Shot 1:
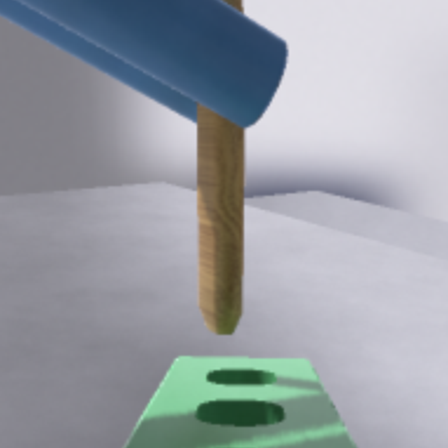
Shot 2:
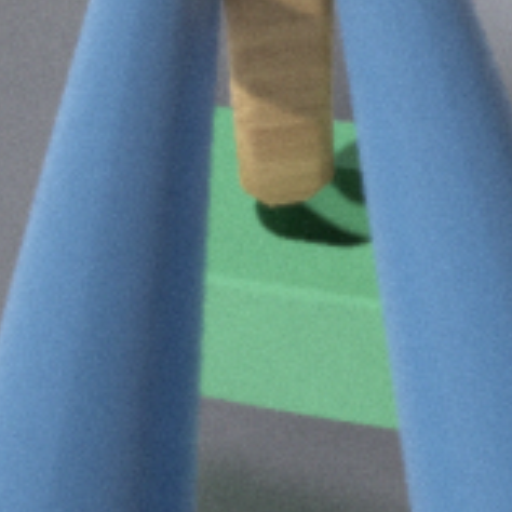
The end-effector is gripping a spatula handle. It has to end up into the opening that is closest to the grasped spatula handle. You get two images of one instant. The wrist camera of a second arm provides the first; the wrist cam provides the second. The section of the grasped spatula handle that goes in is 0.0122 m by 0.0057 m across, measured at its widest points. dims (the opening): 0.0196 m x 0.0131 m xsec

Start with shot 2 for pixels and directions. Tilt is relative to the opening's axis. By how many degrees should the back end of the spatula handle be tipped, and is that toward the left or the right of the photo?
6.3°, toward the left.

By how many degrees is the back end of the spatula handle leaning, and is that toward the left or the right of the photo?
6.3°, toward the right.

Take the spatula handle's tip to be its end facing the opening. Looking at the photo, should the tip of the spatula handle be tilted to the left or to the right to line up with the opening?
To the right.

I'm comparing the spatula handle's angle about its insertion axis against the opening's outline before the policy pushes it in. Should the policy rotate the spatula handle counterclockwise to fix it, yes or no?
No.

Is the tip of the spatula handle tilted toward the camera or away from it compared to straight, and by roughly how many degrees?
Away from the camera, 3.4°

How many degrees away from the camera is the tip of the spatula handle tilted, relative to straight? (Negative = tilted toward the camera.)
3.4°

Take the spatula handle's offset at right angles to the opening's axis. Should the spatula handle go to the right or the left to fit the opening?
It should go to the right.

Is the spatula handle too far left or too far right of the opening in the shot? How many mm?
Left, 5 mm

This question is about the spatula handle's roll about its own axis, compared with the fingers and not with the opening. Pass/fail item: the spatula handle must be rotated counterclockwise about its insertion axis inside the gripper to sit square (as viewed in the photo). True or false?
False

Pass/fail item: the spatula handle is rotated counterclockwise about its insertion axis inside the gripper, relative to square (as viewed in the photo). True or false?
True

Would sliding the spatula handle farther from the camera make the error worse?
No

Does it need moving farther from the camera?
Yes.

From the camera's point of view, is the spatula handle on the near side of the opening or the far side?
The near side.
